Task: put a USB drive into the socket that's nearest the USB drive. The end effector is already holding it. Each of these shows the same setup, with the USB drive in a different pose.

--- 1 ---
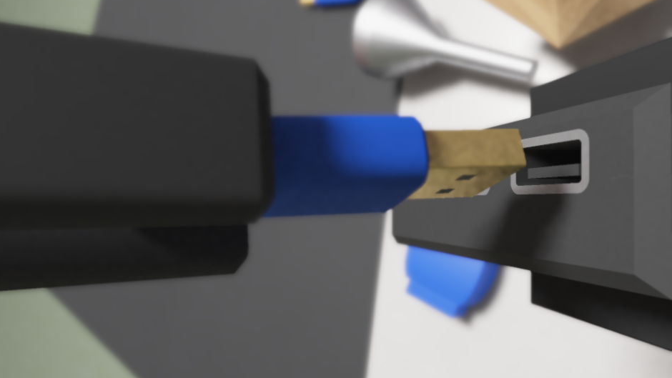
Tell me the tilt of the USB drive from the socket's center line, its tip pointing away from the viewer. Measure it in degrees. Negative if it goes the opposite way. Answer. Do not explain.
0

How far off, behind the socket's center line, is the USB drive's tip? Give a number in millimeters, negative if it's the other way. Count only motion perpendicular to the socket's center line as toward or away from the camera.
-1.4

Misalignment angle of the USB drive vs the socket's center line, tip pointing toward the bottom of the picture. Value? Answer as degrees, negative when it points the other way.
-2

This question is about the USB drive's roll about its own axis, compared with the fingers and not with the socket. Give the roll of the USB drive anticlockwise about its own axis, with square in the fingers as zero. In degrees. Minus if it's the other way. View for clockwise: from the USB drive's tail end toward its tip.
-4

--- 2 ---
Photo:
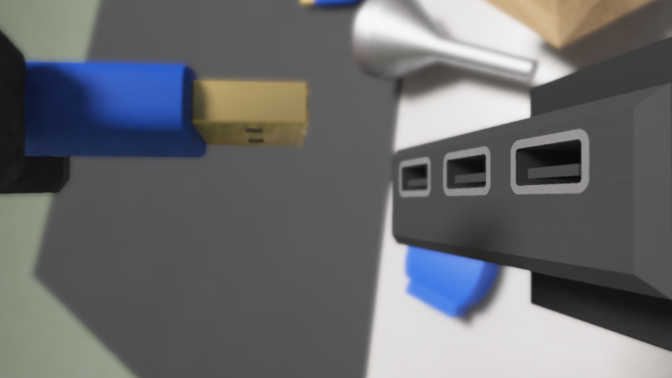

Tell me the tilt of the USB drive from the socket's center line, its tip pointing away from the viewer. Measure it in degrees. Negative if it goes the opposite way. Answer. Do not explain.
-10

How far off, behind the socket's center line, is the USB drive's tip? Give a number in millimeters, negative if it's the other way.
1.5

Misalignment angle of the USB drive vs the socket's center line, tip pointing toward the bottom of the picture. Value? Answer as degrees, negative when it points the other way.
-1

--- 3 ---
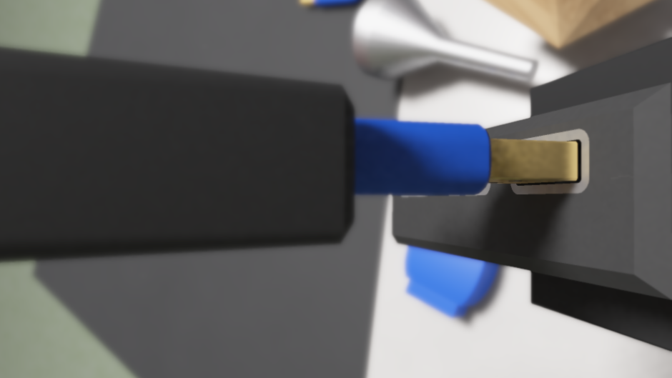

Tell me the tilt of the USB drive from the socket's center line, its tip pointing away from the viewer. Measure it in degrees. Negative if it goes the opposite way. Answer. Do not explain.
0

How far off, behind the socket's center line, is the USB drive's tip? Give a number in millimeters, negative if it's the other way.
0.0

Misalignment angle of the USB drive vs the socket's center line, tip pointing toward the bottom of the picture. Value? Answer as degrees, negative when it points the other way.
0

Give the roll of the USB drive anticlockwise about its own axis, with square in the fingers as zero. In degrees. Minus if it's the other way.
0

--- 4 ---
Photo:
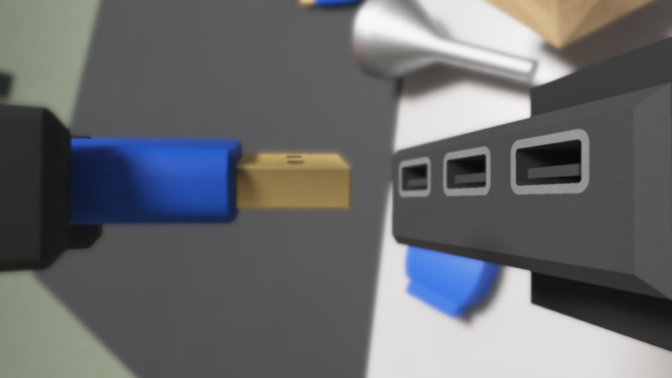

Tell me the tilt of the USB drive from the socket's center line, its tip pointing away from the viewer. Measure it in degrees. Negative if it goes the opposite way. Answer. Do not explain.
-10

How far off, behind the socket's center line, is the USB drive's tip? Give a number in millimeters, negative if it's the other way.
-0.1

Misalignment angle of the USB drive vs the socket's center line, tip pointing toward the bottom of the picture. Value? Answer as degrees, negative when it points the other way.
-1

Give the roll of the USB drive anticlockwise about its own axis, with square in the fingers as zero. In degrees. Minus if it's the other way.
-11

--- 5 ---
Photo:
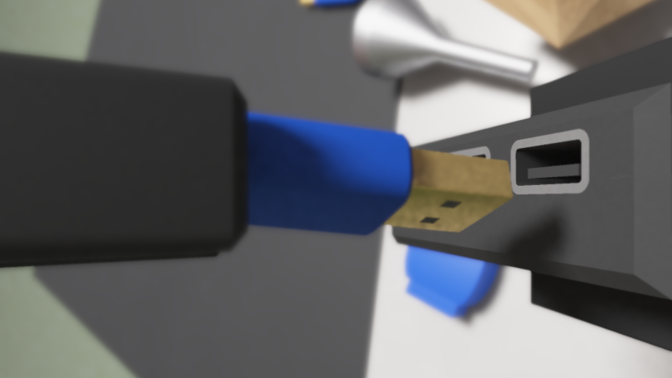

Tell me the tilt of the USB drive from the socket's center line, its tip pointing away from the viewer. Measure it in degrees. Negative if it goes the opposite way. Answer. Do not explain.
-1

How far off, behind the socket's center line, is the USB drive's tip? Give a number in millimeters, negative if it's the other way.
-2.4

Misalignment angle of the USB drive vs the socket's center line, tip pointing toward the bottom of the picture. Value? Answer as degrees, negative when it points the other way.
5

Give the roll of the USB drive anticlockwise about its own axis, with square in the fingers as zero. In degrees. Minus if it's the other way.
14

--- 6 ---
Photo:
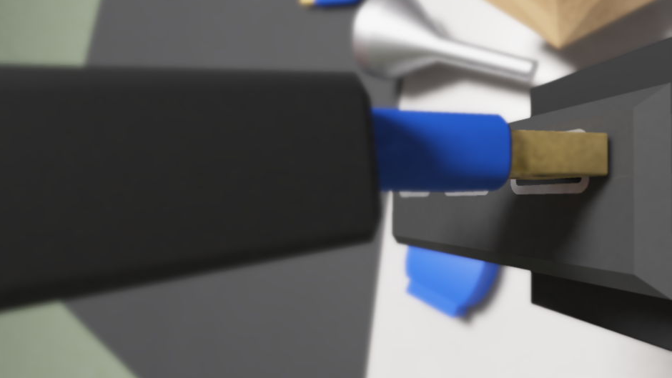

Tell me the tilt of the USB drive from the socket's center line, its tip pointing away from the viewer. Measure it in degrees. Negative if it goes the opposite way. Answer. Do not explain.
-2

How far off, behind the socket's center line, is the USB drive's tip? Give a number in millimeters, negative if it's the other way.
-5.0

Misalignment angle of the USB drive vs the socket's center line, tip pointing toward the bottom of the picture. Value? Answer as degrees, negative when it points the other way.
0

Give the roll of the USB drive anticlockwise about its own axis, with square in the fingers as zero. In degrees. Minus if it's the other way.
0

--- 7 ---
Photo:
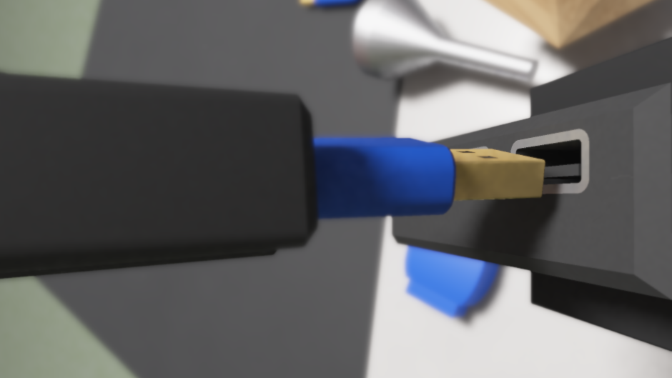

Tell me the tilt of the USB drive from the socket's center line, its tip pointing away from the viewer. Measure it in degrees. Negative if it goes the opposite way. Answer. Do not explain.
-1

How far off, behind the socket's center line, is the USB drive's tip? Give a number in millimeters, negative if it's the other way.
1.8

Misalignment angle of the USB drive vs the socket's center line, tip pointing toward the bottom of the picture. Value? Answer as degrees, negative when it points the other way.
-2

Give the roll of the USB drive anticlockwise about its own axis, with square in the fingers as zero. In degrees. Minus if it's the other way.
-20

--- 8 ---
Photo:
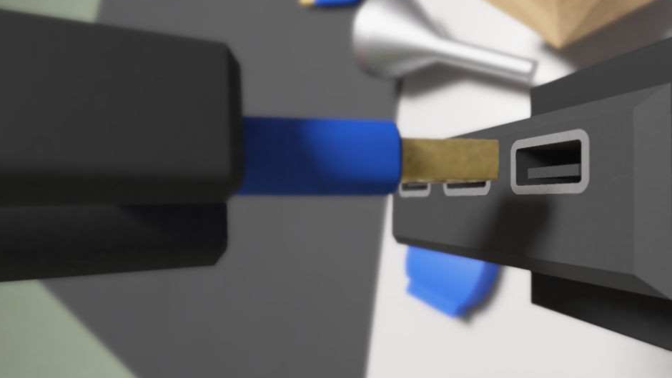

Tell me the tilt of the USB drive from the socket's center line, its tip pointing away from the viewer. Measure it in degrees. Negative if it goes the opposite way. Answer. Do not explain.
0

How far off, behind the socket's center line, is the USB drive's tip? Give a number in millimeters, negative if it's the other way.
0.0

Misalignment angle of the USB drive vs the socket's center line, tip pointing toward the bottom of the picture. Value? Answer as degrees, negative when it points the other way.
0

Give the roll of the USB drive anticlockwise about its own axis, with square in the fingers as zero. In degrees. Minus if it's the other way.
-22
